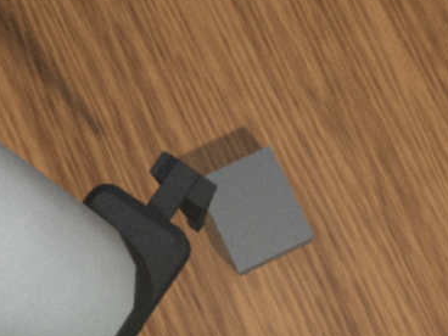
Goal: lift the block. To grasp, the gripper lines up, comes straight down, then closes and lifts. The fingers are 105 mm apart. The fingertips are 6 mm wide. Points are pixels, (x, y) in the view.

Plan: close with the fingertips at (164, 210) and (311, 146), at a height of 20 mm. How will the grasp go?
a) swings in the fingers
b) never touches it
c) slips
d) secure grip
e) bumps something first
d
